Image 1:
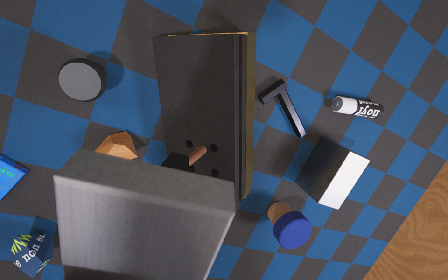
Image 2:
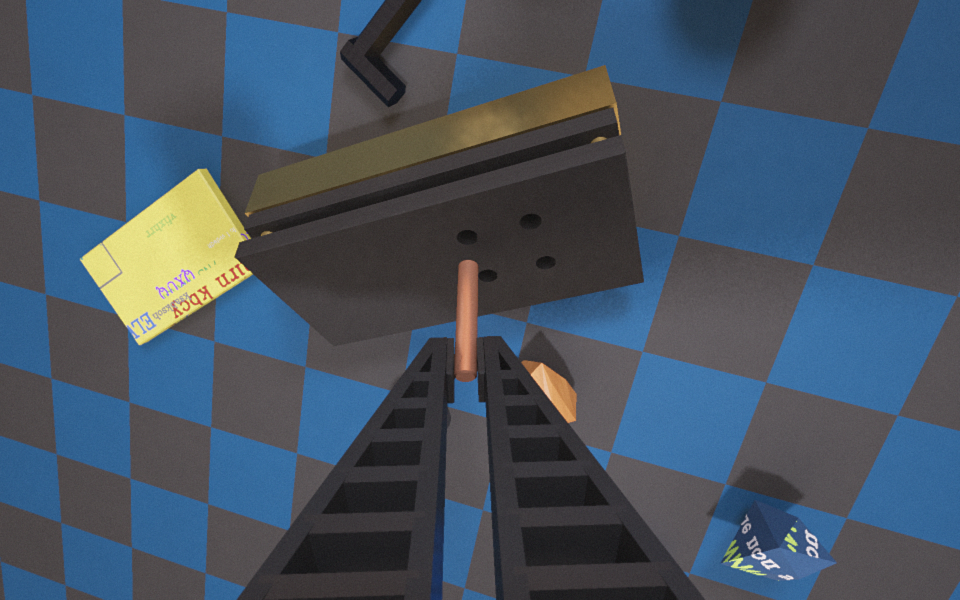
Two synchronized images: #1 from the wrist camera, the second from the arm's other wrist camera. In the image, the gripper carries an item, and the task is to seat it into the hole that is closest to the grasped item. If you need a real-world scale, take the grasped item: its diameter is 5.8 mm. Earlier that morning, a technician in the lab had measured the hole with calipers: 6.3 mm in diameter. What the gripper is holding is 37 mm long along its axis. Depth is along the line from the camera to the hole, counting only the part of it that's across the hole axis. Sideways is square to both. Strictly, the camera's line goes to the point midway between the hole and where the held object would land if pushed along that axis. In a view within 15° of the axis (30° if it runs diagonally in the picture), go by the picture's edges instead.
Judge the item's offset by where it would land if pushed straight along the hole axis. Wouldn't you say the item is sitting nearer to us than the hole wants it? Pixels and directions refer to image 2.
No
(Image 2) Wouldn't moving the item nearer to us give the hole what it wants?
Yes
